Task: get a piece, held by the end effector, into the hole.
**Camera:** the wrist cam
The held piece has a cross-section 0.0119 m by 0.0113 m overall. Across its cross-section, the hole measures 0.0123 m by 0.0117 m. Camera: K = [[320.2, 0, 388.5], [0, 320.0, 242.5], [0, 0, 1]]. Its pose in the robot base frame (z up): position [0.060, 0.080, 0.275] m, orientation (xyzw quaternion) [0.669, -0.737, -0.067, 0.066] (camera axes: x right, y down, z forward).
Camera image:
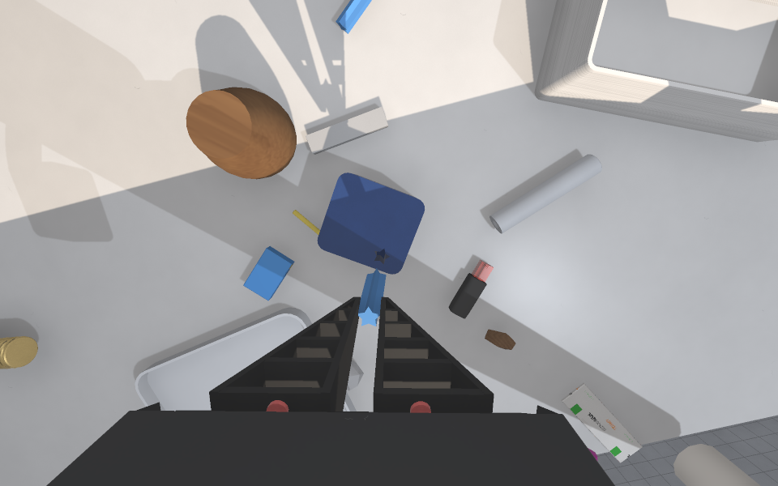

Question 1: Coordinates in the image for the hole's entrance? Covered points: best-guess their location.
[381, 256]

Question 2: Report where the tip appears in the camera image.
[376, 277]

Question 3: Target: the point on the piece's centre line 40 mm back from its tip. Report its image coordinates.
[369, 312]

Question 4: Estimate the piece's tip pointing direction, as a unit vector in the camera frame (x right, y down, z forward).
[0.05, -0.34, 0.94]

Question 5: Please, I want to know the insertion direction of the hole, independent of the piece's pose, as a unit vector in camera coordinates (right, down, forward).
[-0.01, -0.19, 0.98]

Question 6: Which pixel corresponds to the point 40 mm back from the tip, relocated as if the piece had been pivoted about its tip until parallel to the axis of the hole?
[374, 300]

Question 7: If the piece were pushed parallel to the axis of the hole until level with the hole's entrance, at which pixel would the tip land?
[378, 262]

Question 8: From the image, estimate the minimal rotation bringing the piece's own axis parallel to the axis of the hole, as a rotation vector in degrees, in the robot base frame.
[4, 9, 0]

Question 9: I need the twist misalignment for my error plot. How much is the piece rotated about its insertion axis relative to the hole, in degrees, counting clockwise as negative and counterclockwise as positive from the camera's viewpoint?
20°

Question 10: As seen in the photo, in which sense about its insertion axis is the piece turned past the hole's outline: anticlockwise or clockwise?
anticlockwise

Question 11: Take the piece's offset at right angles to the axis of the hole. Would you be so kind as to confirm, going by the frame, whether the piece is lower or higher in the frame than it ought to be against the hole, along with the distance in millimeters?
Lower, 4.6 mm

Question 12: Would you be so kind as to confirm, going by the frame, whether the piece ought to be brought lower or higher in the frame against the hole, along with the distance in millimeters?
Higher, 4.6 mm

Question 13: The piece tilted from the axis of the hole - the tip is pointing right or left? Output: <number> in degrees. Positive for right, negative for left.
3

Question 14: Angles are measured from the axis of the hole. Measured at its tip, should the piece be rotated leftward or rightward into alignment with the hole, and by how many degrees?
Leftward, 3°

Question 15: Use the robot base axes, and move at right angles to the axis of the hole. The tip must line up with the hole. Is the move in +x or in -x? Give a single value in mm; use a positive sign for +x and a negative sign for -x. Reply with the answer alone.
4.3

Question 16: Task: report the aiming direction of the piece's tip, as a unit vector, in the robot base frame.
[0.16, -0.08, -0.98]

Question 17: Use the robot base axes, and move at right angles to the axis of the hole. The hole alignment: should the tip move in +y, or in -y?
-y

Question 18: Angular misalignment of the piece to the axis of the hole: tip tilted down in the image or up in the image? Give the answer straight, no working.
up

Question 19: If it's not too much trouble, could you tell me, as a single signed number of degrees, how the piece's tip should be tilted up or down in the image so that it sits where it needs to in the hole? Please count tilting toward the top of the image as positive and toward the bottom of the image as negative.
-9°

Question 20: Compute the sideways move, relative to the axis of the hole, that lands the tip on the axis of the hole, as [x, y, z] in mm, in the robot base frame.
[4.3, -2.7, 0.0]
